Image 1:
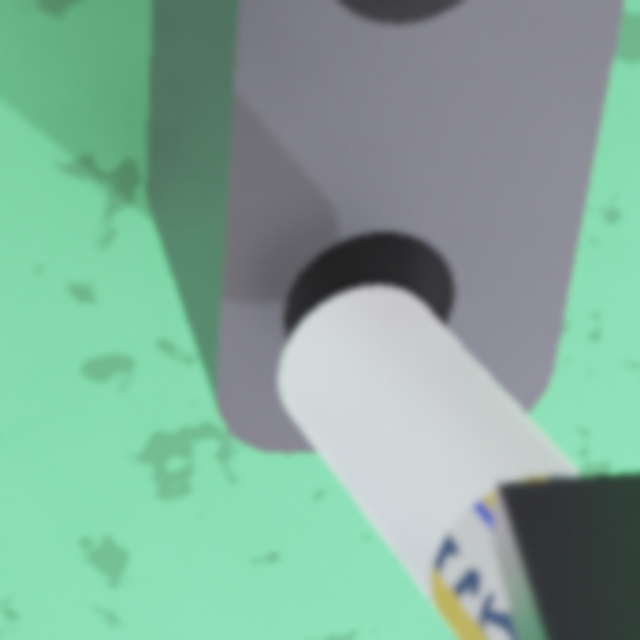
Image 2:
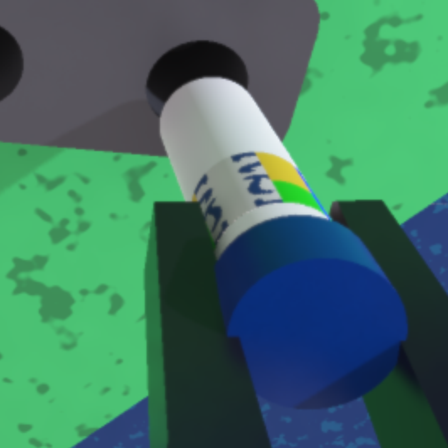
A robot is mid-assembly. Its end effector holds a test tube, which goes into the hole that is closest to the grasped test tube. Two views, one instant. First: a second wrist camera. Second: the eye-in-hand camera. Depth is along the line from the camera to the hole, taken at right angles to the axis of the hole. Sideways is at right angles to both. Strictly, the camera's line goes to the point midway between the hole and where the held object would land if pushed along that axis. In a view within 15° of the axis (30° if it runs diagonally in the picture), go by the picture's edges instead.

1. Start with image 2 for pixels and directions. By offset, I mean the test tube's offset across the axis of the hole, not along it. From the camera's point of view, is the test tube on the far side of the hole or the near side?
The far side

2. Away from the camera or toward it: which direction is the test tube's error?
Away from the camera.

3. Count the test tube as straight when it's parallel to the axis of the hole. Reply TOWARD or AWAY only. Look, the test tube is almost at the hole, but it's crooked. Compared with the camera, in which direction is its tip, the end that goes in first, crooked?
AWAY

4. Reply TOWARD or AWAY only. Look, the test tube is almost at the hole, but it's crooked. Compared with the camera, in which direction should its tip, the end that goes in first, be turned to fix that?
TOWARD
